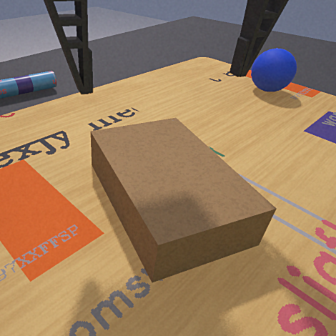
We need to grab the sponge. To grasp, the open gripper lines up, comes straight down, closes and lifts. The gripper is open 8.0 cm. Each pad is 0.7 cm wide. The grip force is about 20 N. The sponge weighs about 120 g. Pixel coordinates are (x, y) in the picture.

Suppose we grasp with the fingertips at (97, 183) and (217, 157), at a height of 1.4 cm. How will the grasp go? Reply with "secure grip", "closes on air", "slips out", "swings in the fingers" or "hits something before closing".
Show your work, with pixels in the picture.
Way in: clear.
The fingers overlap it by 1.3 cm from their tips.
Width at the pads: 6.0 cm
Once gripped, the pads press on it head-on.
Weight: about 120 g
Center of mass: (166, 182), 1.2 cm horizontally from the middle of where it's gripped
The pads can hold that.
Answer: secure grip
